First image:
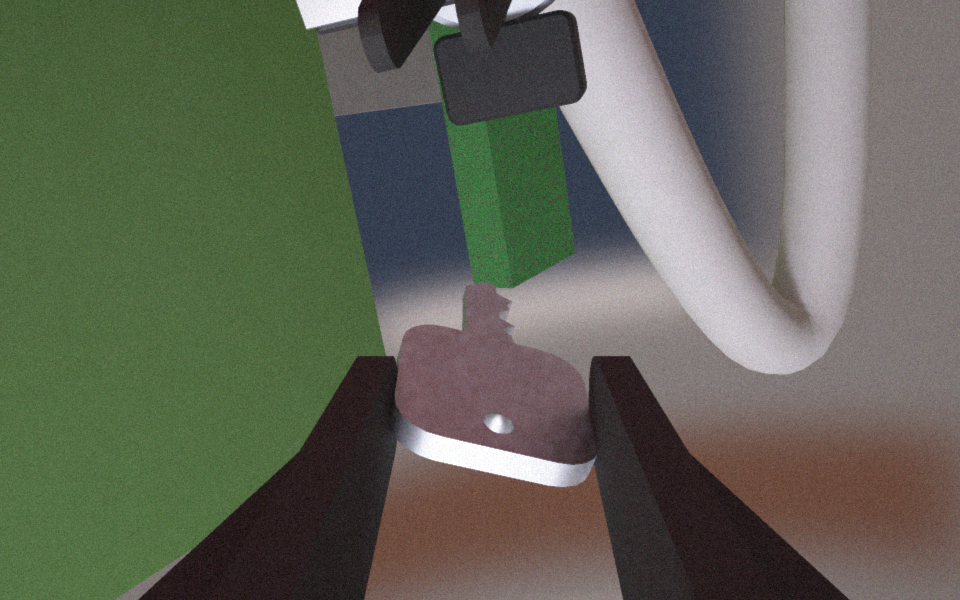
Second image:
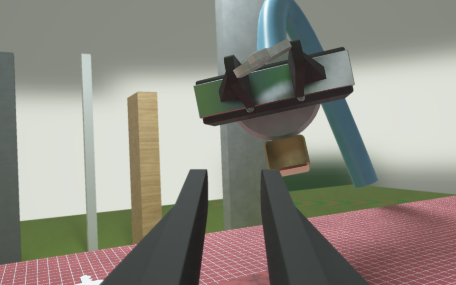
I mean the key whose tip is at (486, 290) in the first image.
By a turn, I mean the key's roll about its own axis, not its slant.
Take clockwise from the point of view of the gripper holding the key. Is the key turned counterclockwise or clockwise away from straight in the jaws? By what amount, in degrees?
16.7° clockwise
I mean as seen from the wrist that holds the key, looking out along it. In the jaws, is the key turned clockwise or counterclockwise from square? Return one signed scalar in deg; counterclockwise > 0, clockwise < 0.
-16.7
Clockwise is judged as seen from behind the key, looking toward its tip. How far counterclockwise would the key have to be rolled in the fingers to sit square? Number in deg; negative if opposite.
16.7
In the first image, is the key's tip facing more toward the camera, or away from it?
Away
